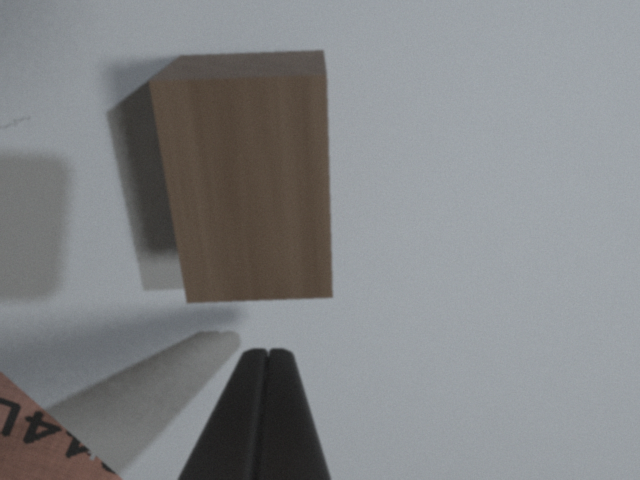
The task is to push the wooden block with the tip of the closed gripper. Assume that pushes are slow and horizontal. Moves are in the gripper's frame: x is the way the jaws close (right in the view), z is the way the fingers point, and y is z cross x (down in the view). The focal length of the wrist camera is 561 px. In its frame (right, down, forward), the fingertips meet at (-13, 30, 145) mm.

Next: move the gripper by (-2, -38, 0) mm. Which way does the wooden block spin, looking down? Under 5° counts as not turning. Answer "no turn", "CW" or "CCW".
no turn
